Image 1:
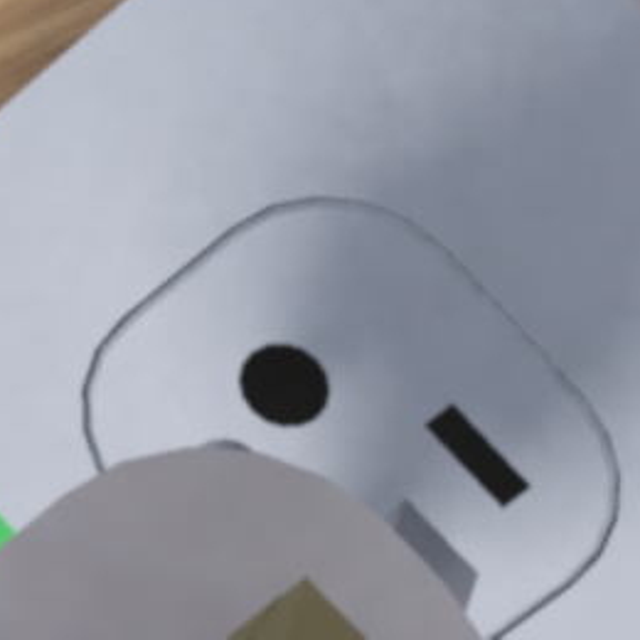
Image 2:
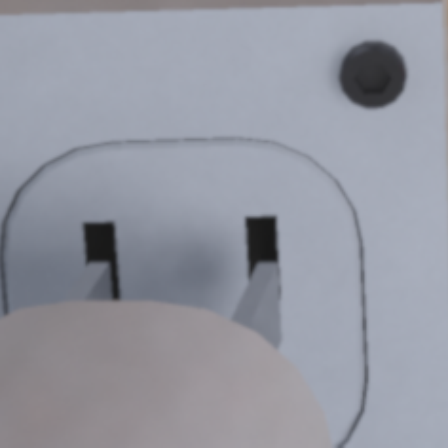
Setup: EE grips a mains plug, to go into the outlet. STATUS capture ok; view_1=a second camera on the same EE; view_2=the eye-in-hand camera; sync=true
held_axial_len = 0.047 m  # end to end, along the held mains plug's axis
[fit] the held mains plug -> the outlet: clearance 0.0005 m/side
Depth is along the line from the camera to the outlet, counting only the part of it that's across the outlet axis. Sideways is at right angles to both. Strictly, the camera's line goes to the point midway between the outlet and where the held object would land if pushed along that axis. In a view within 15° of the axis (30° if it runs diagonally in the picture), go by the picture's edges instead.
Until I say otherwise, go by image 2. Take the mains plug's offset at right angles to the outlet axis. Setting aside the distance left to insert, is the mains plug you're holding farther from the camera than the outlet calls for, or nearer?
Nearer
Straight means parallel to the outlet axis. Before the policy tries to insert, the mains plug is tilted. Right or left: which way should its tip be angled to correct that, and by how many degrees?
Left, 5.1 degrees
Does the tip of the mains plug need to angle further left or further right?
Further left
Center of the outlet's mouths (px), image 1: (348, 453)
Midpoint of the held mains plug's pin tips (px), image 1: (296, 542)
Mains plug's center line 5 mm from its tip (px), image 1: (274, 586)
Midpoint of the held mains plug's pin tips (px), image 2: (191, 361)
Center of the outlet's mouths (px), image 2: (186, 320)
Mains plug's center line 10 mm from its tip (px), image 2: (155, 431)
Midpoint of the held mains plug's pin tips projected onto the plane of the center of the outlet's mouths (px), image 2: (206, 312)
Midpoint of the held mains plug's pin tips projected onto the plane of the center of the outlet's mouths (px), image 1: (336, 473)
